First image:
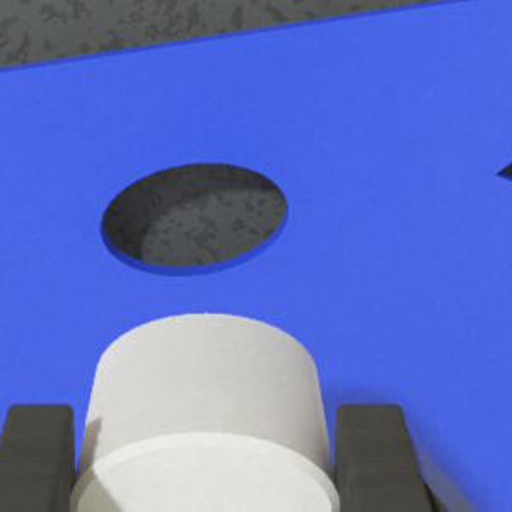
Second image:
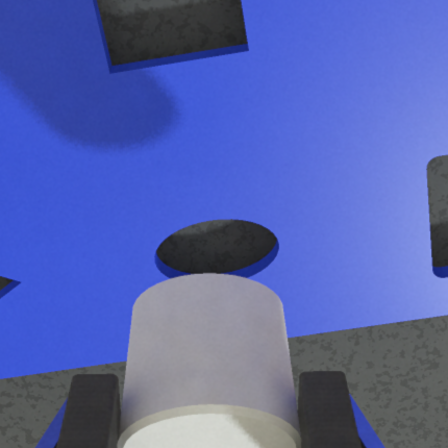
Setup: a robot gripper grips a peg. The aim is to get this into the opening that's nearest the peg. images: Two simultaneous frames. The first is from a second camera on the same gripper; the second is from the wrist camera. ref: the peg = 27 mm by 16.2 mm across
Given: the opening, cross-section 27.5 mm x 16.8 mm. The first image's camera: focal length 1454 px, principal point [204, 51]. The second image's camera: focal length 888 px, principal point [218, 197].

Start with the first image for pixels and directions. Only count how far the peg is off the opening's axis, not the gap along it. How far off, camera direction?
9 mm too far from the camera.
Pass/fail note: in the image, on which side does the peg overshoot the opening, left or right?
Right
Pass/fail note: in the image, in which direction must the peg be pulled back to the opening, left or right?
Left
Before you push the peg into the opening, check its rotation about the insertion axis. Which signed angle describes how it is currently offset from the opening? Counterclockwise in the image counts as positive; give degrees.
-9°
